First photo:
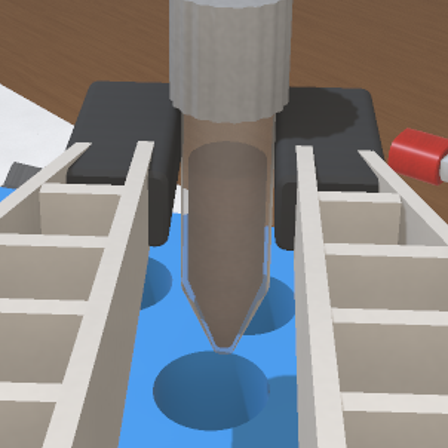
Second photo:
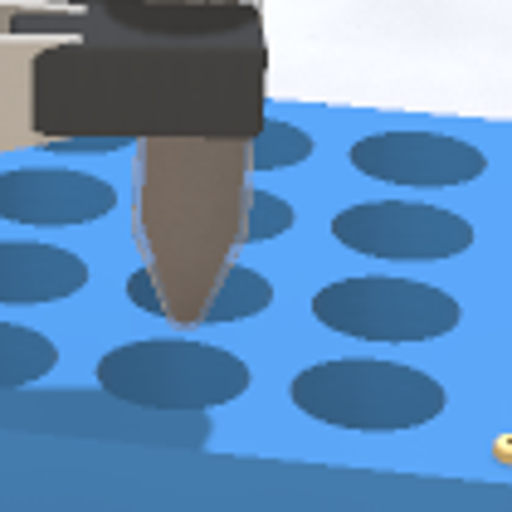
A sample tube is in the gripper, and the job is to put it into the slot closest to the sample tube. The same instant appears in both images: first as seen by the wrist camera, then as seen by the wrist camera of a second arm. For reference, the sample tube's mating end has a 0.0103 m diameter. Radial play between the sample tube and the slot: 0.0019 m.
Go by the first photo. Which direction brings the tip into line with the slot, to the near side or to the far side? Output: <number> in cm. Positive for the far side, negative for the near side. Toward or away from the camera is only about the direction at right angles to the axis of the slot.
-0.06
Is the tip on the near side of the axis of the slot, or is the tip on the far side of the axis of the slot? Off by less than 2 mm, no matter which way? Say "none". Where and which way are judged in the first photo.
none
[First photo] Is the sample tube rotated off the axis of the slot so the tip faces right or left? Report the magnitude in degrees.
left, 0.1°
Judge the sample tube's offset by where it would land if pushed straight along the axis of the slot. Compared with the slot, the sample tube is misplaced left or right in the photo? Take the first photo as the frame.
Right
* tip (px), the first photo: (223, 347)
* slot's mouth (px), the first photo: (211, 388)
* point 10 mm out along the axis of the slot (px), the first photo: (212, 319)
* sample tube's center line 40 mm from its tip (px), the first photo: (230, 35)
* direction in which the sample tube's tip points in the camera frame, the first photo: [-0.03, 0.93, 0.36]
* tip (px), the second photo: (184, 325)
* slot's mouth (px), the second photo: (173, 374)
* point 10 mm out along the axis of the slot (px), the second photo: (178, 273)
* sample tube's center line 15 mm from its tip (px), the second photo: (193, 170)
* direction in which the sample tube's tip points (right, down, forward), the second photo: [-0.02, 0.83, 0.56]
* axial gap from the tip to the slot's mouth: 0.55 cm
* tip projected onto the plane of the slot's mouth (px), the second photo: (181, 381)
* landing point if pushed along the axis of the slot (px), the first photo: (223, 385)
